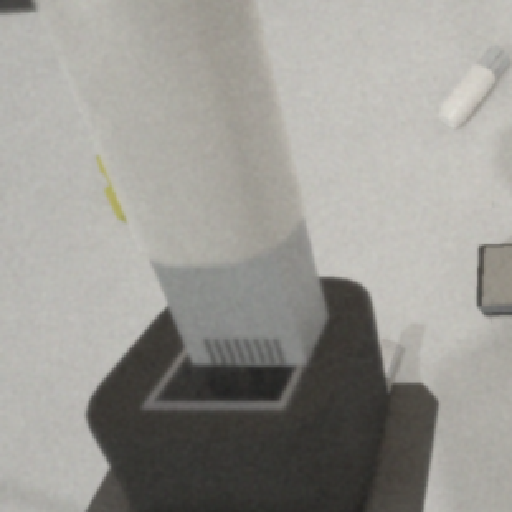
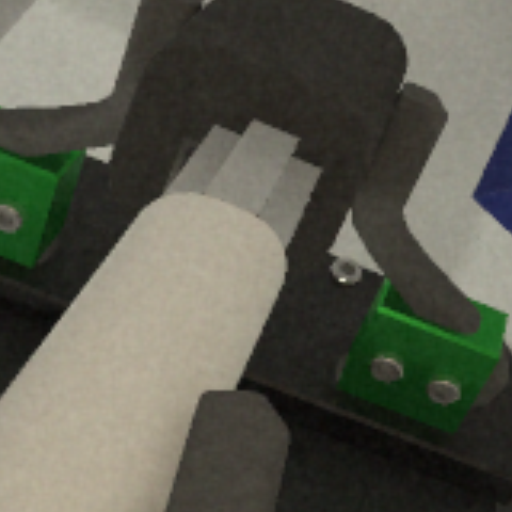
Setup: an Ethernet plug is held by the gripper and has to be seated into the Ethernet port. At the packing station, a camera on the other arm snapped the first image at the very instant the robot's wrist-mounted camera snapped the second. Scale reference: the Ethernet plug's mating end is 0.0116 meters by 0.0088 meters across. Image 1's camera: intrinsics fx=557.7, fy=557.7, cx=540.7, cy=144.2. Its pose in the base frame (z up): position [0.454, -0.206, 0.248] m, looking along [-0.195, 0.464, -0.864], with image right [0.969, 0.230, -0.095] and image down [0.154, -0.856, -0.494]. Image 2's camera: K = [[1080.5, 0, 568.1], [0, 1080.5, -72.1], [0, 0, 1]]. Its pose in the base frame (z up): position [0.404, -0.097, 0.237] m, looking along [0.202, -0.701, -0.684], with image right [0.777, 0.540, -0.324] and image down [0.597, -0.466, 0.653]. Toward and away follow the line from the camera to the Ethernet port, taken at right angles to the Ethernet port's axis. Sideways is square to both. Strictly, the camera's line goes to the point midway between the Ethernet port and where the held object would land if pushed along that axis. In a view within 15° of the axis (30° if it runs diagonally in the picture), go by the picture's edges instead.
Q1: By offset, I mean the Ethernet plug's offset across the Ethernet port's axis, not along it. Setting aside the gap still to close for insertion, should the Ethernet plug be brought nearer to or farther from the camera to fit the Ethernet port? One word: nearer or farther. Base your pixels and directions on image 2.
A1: farther
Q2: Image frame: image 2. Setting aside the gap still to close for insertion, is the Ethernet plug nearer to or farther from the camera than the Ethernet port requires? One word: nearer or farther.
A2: nearer
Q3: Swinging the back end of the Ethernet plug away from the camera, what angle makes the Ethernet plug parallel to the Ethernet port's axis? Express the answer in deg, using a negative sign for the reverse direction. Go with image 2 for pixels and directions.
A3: -1.2
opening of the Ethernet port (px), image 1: [234, 372]
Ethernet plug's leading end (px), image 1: [264, 341]
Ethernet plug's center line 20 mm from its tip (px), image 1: [213, 183]
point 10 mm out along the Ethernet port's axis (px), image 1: [208, 296]
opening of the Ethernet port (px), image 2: [233, 197]
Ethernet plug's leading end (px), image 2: [258, 172]
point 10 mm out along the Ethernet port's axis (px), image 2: [200, 250]
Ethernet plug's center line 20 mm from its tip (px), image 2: [189, 288]
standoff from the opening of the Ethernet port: 0.2 mm
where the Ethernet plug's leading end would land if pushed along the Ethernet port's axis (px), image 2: [258, 171]
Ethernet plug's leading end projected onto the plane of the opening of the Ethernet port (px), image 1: [264, 342]
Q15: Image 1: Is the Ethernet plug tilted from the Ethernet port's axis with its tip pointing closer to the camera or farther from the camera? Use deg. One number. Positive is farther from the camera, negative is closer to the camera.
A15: 1.0
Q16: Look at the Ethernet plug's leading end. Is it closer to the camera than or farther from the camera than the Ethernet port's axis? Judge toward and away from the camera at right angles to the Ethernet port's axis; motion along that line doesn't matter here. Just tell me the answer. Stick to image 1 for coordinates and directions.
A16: farther
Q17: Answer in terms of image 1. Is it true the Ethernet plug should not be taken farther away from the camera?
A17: Yes
